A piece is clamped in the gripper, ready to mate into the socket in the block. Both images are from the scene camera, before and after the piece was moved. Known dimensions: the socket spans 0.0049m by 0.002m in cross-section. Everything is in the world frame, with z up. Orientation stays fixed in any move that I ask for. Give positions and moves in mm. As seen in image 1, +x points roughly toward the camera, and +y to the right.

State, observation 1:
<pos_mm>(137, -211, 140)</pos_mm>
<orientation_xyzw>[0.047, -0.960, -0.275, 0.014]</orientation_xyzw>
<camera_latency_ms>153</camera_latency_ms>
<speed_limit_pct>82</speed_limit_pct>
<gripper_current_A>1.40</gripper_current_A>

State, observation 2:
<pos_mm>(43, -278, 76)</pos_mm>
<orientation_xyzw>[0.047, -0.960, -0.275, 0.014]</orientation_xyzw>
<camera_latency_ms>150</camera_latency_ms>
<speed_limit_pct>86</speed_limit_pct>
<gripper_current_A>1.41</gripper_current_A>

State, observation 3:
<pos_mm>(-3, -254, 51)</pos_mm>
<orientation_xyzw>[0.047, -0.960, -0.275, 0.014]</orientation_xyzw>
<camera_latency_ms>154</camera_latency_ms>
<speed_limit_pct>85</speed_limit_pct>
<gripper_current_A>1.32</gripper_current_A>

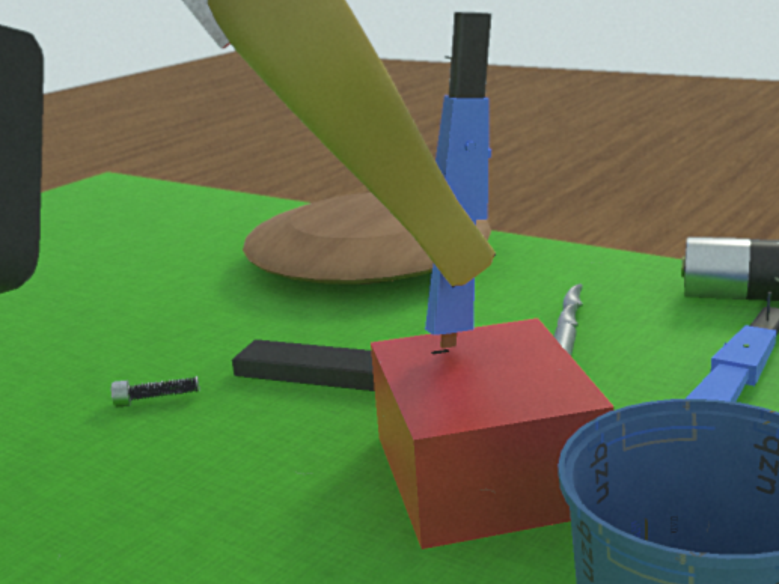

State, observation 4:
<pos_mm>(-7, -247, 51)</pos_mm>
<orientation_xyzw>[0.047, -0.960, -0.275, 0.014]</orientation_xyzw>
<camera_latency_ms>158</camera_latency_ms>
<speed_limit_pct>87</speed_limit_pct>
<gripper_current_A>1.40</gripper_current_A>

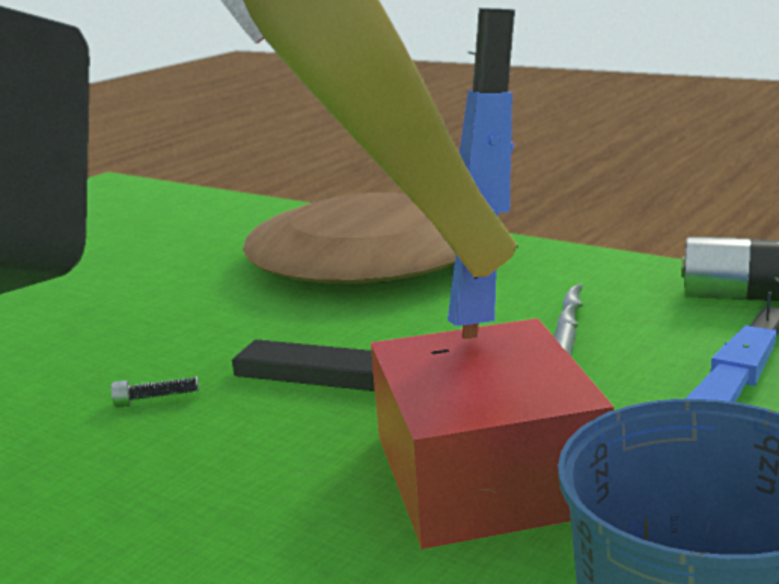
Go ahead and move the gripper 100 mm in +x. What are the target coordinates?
(93, -247, 51)
